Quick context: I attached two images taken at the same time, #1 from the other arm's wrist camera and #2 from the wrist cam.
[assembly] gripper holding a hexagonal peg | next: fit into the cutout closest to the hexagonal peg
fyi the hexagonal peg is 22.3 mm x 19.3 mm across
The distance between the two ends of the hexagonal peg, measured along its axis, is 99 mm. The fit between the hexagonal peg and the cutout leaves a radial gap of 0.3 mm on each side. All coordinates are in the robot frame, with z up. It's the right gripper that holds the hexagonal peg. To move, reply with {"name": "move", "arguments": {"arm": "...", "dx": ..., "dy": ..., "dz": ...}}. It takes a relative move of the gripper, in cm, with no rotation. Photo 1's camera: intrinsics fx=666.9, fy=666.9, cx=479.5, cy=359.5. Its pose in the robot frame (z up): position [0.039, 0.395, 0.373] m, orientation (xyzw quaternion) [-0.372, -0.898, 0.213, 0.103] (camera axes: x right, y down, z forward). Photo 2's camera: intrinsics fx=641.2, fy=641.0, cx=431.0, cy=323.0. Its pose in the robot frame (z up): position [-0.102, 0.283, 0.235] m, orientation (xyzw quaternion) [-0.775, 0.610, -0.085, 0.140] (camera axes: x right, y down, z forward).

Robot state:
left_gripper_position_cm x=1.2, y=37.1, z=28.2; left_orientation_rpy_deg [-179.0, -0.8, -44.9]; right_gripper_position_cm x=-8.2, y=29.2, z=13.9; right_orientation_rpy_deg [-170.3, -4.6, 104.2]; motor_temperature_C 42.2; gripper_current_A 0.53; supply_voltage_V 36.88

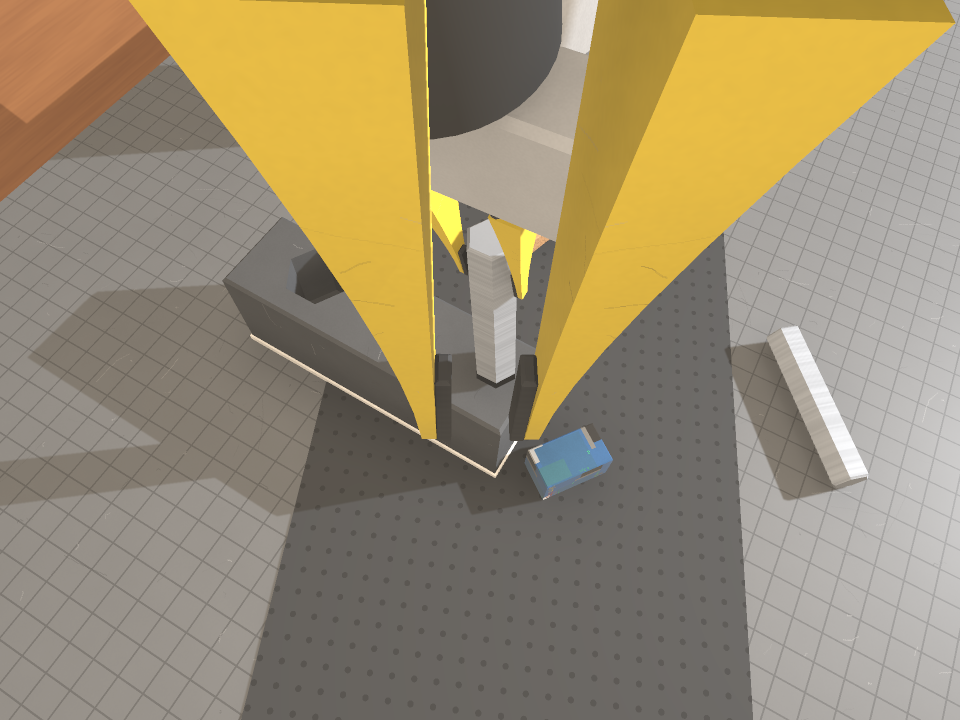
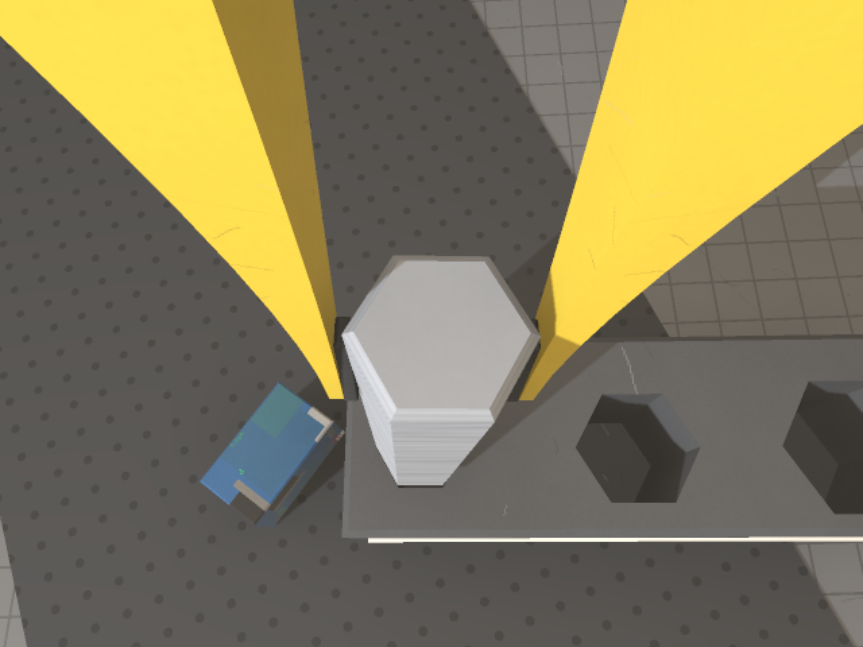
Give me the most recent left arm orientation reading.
[-179.0, -0.8, -44.9]
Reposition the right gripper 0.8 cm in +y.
{"name": "move", "arguments": {"arm": "right", "dx": 0.0, "dy": 0.8, "dz": 0.0}}
